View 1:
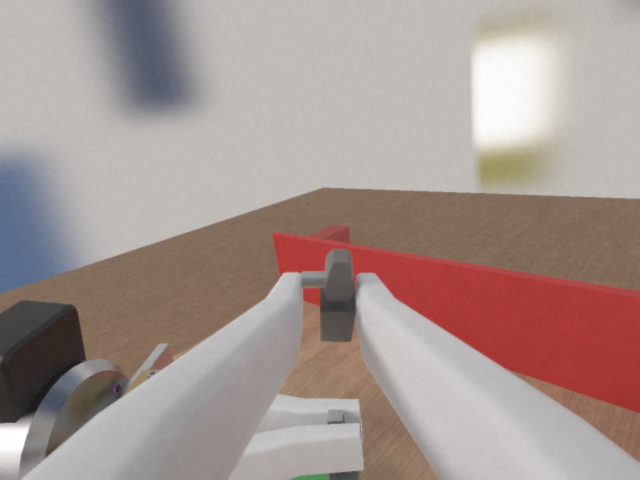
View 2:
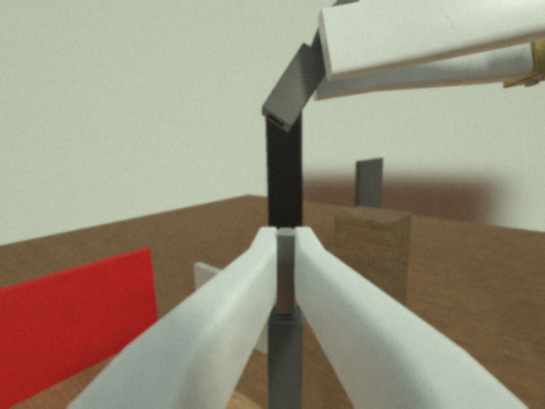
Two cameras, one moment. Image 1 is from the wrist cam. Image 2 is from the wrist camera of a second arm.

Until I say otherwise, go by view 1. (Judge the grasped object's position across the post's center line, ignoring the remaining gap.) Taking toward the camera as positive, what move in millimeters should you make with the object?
3 mm

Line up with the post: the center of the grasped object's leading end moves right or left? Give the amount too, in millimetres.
Left, 5 mm

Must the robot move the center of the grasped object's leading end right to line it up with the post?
No

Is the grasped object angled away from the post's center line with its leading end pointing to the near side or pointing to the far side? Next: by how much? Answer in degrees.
Far side, 34.4 deg

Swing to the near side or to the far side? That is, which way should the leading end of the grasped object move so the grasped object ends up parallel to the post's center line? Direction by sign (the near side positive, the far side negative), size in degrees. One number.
34.4
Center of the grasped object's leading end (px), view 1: (335, 327)
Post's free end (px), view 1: (334, 412)
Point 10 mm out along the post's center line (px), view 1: (331, 391)
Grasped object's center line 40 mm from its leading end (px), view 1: (339, 265)
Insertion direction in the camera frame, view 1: [0.14, 0.93, 0.34]
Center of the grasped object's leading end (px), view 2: (275, 120)
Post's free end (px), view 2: (285, 228)
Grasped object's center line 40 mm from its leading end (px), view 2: (344, 13)
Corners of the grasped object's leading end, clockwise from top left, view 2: (261, 106), (291, 126), (287, 132), (260, 114)
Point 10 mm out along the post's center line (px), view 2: (286, 199)
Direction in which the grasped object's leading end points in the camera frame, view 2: [-0.55, 0.84, 0.03]
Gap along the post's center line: 35 mm
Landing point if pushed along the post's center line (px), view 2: (275, 225)
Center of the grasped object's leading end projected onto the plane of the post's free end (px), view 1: (346, 405)

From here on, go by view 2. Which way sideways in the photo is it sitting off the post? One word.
left

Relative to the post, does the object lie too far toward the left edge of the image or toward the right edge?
It lies too far toward the left edge.

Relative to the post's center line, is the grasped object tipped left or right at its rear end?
Right
